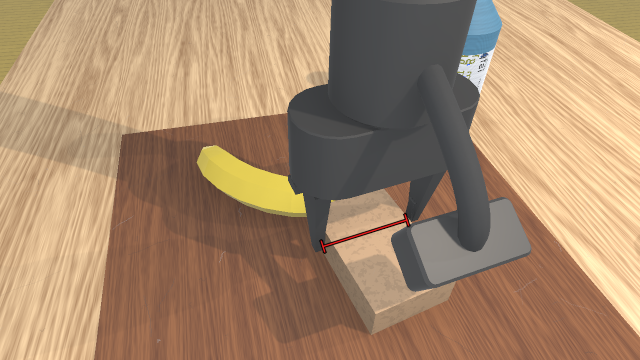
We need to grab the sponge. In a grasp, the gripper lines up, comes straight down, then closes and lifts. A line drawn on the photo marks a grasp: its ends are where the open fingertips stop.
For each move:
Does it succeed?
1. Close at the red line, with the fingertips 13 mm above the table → Yes.
